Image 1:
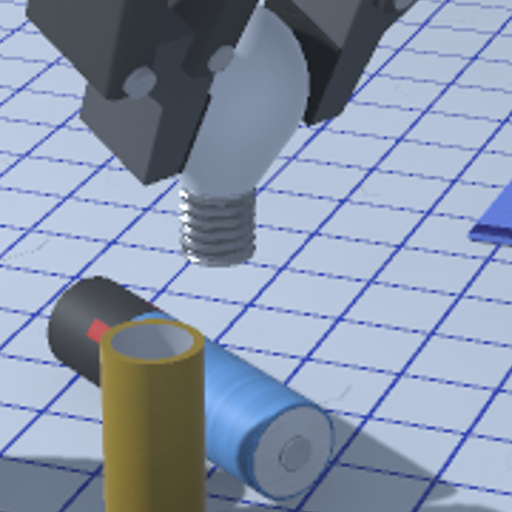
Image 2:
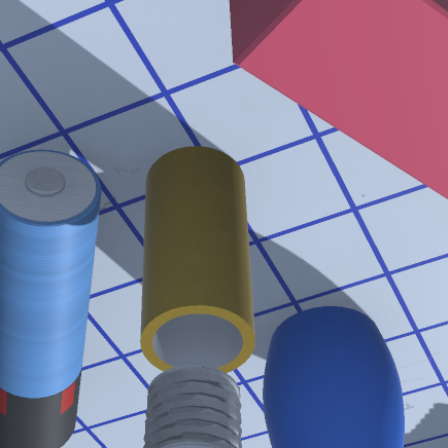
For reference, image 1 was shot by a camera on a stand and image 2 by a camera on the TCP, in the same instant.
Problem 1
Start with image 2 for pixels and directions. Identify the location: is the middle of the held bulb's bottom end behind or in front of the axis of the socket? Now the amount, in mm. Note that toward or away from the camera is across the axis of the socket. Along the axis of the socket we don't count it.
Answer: 15 mm in front
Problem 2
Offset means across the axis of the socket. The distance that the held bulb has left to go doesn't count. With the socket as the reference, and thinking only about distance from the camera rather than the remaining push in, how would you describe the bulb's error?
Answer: Closer to the camera than the target
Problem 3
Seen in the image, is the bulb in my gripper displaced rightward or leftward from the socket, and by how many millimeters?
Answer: Leftward, 1 mm
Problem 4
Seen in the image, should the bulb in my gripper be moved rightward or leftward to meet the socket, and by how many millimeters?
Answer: Rightward, 1 mm
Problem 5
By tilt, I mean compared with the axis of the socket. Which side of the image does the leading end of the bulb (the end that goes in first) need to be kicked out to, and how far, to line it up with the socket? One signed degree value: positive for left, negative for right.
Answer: 1.5°
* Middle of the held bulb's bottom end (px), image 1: [217, 253]
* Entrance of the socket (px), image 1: [152, 341]
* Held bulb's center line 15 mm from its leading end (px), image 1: [219, 163]
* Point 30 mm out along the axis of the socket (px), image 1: [148, 169]
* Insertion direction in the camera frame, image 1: [0.02, 0.87, 0.49]
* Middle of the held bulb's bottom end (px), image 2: [194, 391]
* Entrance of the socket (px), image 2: [197, 343]
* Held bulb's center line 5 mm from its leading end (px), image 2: [193, 424]
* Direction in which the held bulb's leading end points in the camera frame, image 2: [0.01, -0.69, 0.73]
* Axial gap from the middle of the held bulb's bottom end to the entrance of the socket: 20 mm
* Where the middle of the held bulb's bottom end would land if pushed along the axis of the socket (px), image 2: [192, 274]
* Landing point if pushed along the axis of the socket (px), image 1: [218, 369]
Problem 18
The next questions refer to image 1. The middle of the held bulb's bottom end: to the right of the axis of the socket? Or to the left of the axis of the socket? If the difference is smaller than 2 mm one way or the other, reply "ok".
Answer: Right
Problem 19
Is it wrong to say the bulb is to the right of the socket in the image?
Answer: No
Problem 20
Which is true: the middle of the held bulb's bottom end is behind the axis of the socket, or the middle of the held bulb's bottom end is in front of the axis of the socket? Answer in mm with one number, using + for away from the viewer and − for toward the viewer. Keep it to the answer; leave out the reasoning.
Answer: -11
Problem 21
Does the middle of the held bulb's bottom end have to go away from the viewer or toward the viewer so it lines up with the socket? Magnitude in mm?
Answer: 11 mm away
